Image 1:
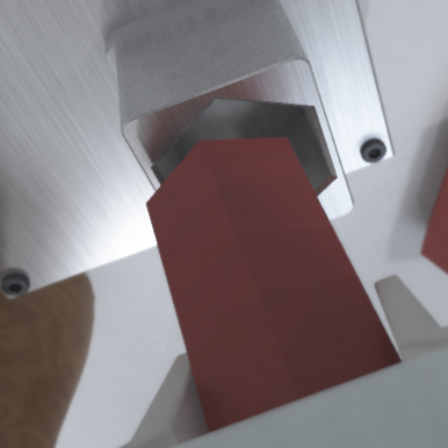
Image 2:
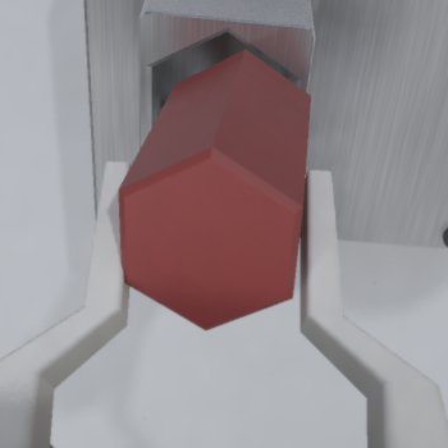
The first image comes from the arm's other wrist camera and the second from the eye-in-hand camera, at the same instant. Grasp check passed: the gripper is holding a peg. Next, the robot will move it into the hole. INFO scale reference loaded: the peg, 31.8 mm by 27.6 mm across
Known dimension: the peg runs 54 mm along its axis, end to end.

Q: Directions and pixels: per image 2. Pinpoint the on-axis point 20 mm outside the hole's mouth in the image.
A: [217, 161]

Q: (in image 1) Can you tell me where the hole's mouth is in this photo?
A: [248, 172]

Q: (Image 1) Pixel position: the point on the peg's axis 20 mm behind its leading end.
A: [261, 273]

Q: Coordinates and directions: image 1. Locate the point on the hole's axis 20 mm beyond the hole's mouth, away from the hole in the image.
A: [268, 244]

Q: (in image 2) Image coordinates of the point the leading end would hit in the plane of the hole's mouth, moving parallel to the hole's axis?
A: [242, 117]

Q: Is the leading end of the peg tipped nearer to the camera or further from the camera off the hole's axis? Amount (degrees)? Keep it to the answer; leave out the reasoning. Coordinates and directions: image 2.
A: further, 6°

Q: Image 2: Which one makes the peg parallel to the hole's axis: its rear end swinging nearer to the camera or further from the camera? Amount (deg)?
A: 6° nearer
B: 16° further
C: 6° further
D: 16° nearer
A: C

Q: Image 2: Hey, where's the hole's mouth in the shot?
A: [221, 115]

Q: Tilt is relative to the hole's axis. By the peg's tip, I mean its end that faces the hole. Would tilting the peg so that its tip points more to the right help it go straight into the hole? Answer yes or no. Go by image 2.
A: no

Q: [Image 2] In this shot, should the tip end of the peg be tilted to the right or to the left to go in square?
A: It should be tilted to the left.

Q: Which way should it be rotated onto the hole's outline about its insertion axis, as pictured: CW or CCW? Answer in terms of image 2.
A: CW

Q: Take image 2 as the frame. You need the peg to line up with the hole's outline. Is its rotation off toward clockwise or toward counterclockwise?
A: It's off toward counterclockwise.

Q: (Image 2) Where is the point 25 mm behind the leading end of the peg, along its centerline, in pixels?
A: [228, 173]

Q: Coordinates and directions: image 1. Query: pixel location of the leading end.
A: [229, 193]

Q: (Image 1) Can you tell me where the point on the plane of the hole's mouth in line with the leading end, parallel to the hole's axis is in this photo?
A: [226, 180]

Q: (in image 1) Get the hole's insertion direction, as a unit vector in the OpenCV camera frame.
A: [-0.23, -0.64, 0.74]

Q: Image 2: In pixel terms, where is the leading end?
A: [241, 126]
